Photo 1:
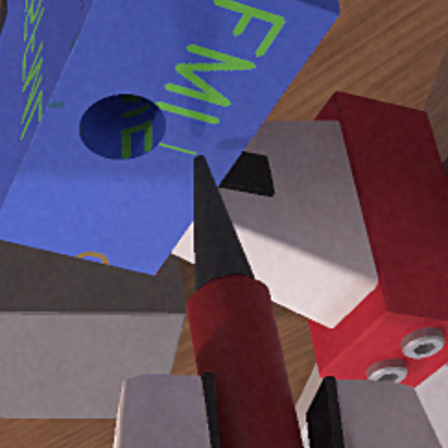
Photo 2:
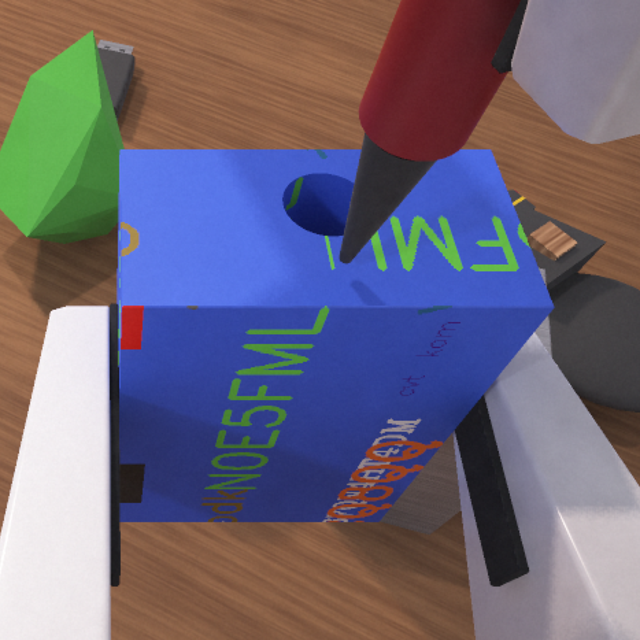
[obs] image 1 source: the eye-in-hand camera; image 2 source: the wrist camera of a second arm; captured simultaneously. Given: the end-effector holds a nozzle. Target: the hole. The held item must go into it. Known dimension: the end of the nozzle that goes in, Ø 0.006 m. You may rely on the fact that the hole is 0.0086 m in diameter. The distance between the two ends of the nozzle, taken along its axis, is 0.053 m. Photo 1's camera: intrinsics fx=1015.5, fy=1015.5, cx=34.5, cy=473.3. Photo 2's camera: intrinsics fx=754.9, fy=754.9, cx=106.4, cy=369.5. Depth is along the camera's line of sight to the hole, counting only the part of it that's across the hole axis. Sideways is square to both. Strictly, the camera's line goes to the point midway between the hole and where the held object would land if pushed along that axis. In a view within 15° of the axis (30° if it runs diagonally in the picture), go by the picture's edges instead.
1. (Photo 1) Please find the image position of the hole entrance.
(122, 128)
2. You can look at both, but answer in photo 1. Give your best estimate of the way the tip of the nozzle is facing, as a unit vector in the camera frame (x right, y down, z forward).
[-0.09, -0.91, 0.42]
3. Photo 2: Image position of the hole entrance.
(326, 203)
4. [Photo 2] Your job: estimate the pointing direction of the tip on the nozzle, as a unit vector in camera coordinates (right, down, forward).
[0.00, 0.44, 0.90]
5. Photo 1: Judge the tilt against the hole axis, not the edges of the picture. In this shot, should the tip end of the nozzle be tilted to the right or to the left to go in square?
It should be tilted to the right.
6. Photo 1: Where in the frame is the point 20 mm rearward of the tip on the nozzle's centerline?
(233, 327)
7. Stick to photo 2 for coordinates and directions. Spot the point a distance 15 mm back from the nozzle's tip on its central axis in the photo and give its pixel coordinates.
(403, 140)
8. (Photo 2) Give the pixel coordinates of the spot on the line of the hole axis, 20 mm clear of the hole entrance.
(390, 13)
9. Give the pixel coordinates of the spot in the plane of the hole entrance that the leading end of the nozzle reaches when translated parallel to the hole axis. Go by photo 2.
(341, 268)
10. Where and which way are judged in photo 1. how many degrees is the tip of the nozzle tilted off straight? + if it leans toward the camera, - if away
+3°
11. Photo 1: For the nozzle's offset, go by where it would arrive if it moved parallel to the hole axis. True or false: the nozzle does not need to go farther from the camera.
True
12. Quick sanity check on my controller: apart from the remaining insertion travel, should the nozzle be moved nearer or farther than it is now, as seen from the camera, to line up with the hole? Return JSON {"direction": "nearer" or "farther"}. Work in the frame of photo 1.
{"direction": "nearer"}
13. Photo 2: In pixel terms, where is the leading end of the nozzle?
(345, 258)
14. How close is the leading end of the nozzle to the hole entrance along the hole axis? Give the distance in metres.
0.0015 m
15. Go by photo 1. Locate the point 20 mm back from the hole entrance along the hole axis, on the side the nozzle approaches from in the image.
(126, 292)
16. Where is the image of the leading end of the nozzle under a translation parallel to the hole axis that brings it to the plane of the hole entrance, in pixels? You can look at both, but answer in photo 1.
(198, 148)
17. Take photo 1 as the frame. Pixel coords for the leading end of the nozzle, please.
(199, 159)
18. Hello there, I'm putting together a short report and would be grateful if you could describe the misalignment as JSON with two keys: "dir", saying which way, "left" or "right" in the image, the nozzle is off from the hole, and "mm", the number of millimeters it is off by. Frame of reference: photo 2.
{"dir": "right", "mm": 3.4}
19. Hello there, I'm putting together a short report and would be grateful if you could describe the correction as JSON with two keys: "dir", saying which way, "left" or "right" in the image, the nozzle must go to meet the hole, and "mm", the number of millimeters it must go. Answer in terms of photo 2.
{"dir": "left", "mm": 3.4}
